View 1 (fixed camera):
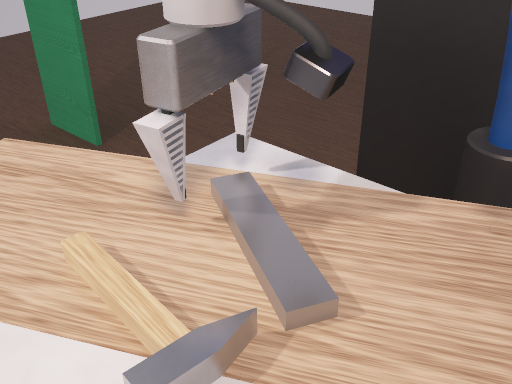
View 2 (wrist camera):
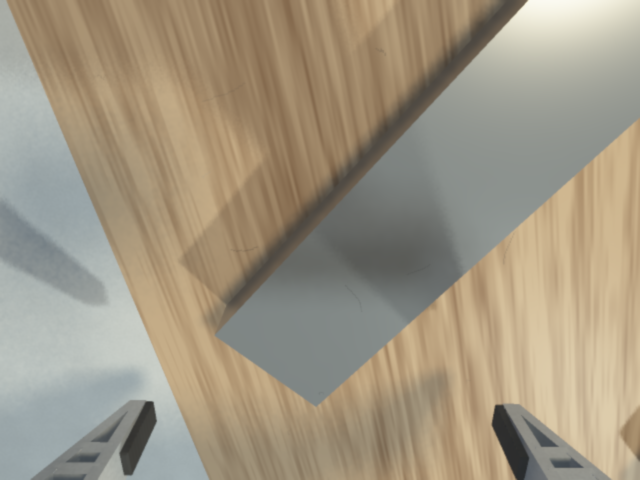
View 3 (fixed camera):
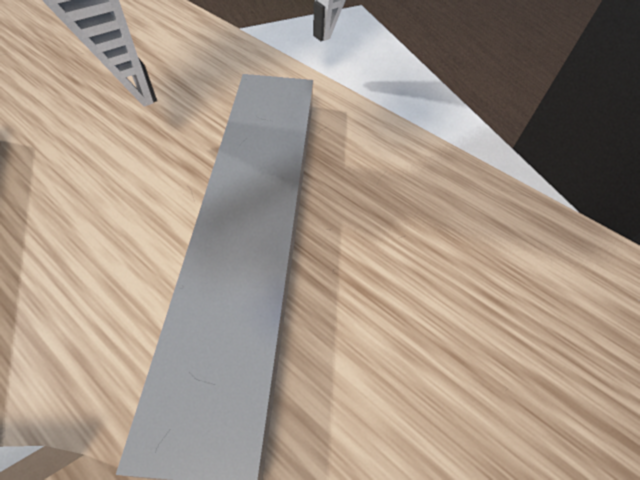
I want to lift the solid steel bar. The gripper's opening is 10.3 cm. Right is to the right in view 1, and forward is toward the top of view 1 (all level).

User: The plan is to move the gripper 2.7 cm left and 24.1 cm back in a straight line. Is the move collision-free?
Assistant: Yes
